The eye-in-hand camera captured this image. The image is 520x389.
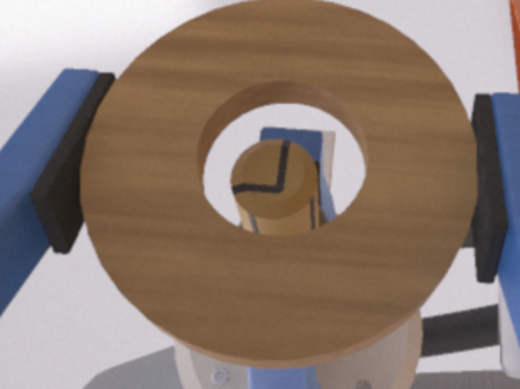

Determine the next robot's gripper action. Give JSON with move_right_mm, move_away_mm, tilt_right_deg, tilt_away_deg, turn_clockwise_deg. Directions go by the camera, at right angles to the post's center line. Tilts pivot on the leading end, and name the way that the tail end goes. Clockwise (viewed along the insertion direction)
{"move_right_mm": -1.7, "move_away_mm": 1.3, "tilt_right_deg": 0, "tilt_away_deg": 0, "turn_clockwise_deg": 0}
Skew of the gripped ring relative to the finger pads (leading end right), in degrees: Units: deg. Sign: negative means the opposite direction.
-2.8
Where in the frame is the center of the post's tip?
(273, 172)
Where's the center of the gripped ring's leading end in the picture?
(284, 173)
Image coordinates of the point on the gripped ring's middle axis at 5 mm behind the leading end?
(283, 159)
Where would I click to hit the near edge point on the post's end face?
(277, 201)
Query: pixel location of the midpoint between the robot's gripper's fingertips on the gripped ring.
(294, 110)
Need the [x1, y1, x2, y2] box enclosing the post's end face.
[241, 144, 304, 202]
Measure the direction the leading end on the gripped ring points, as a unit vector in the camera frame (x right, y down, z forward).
[-0.03, 0.49, 0.87]
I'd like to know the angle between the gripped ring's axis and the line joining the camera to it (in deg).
23.6°
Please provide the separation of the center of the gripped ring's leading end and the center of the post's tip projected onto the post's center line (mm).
2.0 mm
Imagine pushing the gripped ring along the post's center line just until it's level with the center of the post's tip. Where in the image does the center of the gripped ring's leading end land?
(285, 178)
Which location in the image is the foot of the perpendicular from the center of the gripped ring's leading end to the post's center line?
(272, 167)
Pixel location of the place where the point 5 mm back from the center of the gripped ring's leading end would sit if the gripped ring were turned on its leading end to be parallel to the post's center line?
(283, 159)
